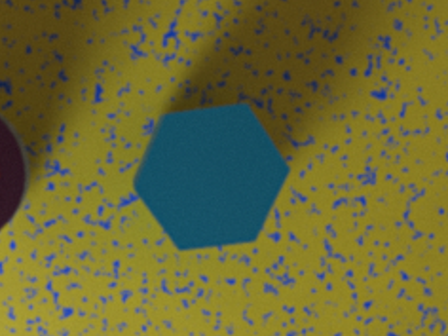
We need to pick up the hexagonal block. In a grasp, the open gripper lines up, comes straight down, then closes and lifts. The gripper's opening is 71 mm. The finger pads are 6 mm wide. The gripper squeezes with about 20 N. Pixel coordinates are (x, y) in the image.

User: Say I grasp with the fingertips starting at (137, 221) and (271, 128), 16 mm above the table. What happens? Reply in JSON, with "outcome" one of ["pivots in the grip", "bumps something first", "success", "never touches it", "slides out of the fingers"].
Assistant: {"outcome": "success"}
